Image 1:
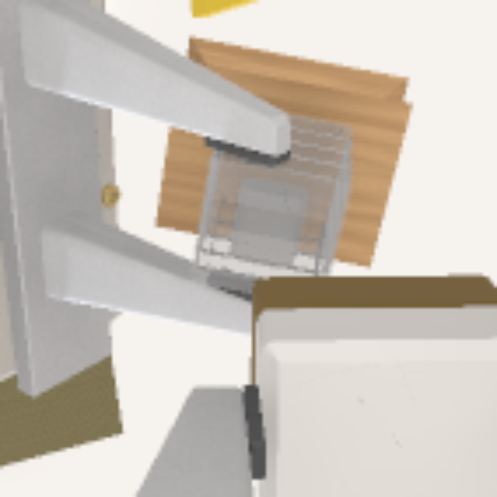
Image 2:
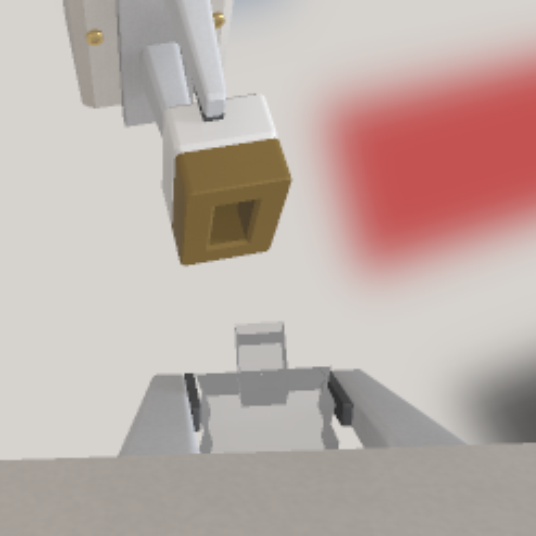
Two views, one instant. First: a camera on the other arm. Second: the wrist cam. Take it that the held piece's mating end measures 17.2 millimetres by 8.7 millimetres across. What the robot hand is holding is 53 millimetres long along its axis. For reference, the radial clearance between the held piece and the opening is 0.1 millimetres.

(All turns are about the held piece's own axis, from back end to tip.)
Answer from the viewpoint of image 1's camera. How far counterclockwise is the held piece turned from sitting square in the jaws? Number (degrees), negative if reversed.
-10
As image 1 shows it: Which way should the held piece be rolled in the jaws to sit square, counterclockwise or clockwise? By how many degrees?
10 degrees counterclockwise
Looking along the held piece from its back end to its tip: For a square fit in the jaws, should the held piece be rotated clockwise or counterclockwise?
clockwise
